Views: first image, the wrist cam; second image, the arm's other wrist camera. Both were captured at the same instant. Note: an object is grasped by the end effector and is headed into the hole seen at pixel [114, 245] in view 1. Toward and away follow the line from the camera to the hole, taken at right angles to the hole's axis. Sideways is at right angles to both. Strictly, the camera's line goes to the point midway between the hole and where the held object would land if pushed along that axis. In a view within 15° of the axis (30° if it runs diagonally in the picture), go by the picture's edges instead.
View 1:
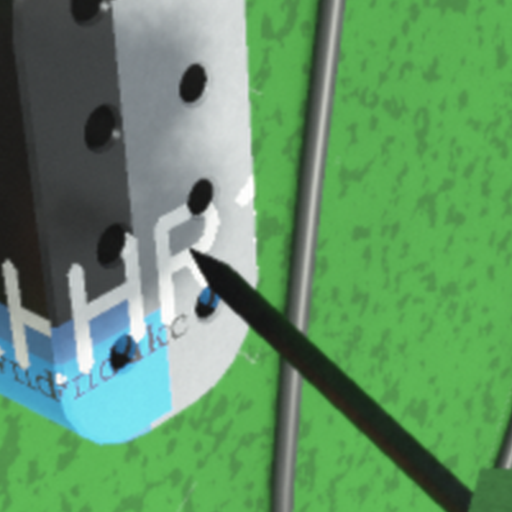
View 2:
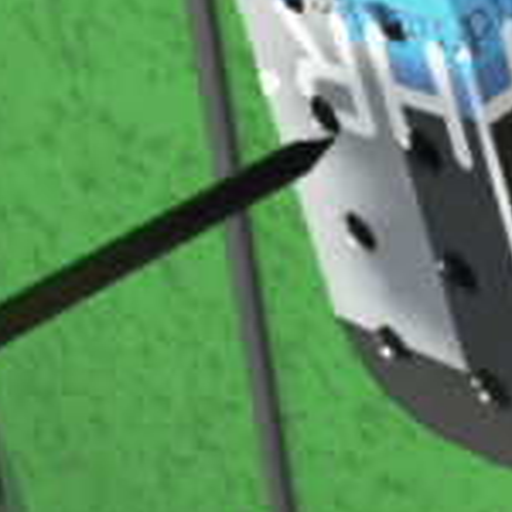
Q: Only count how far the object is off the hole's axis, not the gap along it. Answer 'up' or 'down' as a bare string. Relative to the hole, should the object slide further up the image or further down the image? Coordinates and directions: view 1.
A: down

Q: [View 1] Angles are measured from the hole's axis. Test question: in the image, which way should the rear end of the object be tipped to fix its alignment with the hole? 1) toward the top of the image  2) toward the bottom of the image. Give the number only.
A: 1

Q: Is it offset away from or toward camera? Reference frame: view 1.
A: Away
